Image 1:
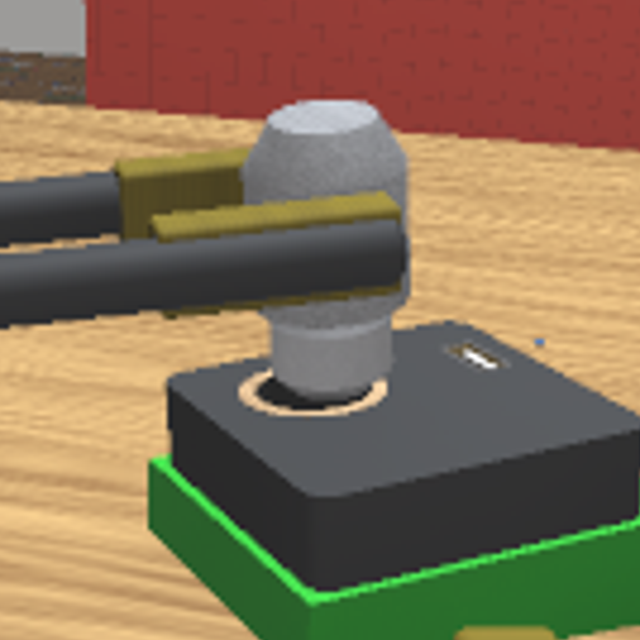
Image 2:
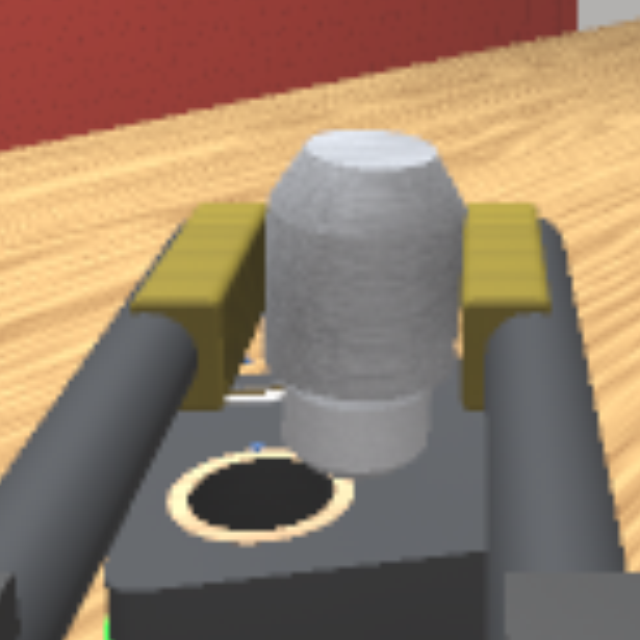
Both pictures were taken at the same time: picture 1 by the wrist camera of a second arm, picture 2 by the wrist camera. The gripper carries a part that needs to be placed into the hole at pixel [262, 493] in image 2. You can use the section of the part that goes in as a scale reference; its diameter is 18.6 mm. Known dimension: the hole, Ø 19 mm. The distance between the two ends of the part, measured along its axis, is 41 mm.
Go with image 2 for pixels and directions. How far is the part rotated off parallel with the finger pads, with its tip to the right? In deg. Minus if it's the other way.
-5
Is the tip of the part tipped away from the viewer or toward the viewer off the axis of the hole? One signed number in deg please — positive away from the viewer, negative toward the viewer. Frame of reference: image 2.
3
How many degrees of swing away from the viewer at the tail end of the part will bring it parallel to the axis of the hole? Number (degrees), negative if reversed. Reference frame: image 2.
3
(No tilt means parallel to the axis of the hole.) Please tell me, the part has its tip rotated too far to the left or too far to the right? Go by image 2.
Too far to the left.
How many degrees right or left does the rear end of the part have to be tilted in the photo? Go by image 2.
4° left.
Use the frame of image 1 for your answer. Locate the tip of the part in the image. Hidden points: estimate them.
(332, 381)
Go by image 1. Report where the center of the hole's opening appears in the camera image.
(312, 389)
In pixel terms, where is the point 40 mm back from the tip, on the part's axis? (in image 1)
(323, 125)
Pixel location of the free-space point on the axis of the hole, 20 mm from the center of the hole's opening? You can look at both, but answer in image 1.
(310, 268)
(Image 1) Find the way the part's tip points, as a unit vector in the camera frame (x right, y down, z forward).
[0.08, 0.84, 0.54]
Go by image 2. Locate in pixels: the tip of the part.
(353, 453)
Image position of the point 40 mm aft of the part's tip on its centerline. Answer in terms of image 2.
(370, 158)
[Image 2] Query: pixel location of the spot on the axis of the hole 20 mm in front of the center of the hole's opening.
(254, 351)
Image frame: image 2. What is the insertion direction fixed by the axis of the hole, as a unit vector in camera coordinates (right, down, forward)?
[0.00, 0.95, 0.30]
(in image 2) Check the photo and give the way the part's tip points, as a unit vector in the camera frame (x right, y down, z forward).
[-0.08, 0.94, 0.33]
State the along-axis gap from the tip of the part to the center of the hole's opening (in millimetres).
6 mm
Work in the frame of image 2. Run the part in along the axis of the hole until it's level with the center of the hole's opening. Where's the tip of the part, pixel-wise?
(355, 492)
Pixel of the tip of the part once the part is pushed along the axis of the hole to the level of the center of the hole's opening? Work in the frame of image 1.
(332, 415)
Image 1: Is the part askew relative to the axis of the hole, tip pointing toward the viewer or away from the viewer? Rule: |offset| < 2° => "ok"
Away
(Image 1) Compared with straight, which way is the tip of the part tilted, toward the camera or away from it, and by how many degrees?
Away from the camera, 5°
